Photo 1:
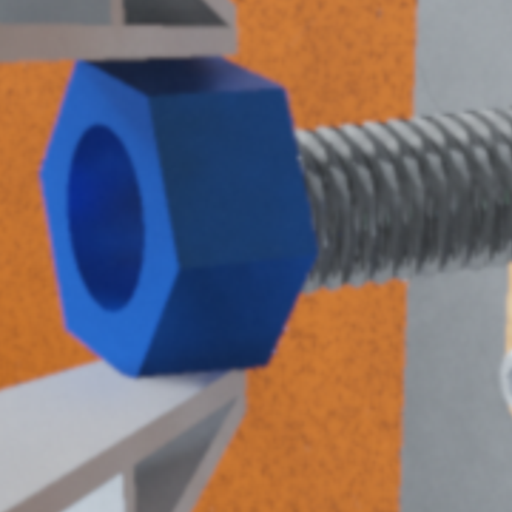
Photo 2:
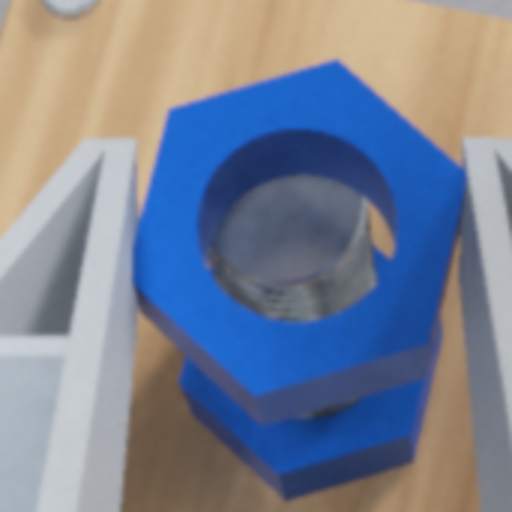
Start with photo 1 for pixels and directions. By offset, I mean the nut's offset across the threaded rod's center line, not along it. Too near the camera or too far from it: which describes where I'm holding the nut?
Too near the camera.
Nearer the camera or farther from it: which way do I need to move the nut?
Farther from it.
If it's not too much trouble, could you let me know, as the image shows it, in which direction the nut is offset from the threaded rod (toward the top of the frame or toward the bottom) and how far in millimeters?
Toward the top of the frame, 1.0 mm
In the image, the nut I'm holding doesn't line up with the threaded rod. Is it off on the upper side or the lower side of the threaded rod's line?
upper
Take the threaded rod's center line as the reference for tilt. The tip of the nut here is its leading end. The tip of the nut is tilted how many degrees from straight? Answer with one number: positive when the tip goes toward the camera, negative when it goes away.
-4°
